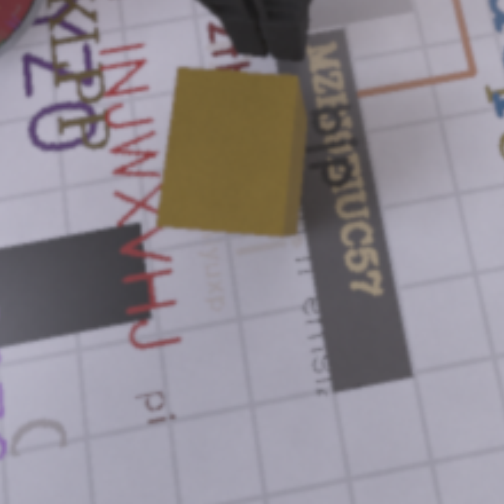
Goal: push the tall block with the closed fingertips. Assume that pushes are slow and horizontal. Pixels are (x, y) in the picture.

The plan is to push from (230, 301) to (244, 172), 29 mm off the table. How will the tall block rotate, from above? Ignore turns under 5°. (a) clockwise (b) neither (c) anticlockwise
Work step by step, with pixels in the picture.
In the picture, it goes mostly up.
The center of mass is at (246, 163).
The push's line passes through the center of mass.
Pushing up, through the center of mass, slides it with almost no turn.
Answer: b
